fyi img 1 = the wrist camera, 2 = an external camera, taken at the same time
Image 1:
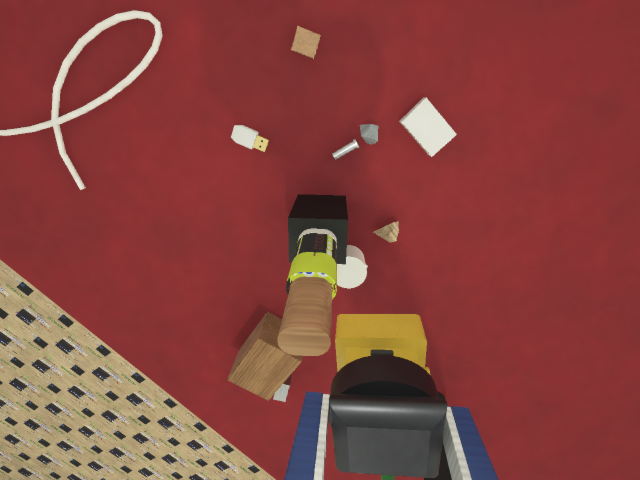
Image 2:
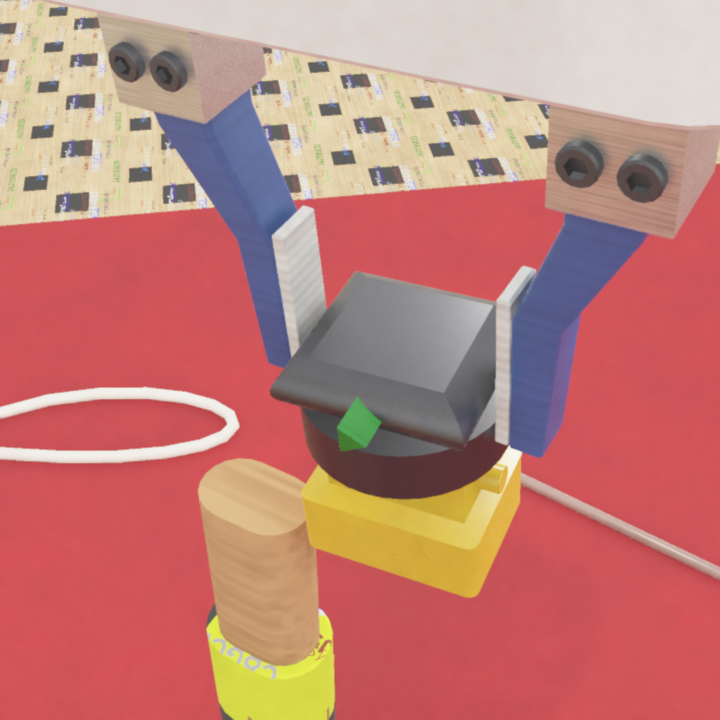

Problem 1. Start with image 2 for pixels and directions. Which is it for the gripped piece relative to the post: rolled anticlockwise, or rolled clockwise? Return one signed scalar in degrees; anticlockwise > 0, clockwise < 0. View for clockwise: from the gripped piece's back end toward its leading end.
5.4
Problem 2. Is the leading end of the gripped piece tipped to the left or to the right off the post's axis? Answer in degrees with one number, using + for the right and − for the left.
4.3
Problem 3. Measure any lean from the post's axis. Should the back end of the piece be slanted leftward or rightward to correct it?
It should be slanted rightward.
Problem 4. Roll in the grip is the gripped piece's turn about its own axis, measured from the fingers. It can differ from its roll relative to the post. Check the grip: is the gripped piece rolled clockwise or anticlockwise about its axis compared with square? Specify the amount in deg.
5.4° anticlockwise
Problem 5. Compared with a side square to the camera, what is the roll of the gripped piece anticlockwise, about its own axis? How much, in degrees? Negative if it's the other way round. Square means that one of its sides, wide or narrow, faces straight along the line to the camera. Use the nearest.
-25.9
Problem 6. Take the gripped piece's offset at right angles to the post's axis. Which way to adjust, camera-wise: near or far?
Far.
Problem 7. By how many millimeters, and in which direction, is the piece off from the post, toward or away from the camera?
11.8 mm toward the camera
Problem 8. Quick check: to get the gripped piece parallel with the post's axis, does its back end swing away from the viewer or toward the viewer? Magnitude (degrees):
0.6° away
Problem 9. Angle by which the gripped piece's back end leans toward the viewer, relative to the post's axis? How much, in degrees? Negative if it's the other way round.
0.6
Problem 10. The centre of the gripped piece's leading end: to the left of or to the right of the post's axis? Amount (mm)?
32.4 mm right
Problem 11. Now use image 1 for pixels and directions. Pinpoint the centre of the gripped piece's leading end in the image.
[378, 337]
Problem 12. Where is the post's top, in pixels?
[304, 341]
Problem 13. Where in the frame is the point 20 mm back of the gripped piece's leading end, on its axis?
[381, 374]
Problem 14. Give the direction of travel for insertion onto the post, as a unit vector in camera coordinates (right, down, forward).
[0.05, -0.39, 0.92]
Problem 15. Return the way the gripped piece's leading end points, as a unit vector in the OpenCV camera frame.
[0.11, -0.43, 0.90]
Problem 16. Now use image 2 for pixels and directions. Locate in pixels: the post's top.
[255, 495]
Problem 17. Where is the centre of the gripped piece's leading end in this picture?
[415, 521]
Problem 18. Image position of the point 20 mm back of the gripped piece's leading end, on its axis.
[410, 452]
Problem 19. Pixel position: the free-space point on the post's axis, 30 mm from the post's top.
[244, 390]
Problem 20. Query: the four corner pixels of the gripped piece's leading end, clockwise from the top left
[363, 451], [522, 497], [475, 601], [306, 545]
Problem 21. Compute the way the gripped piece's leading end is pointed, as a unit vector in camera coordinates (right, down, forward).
[0.08, 0.74, 0.67]
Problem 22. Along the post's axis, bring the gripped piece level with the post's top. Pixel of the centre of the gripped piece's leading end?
[415, 534]
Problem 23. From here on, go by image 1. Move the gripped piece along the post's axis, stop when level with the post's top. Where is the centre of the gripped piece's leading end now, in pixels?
[377, 331]
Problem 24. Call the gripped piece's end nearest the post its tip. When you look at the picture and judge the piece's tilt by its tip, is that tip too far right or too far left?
The tip is too far right.
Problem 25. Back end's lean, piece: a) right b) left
b
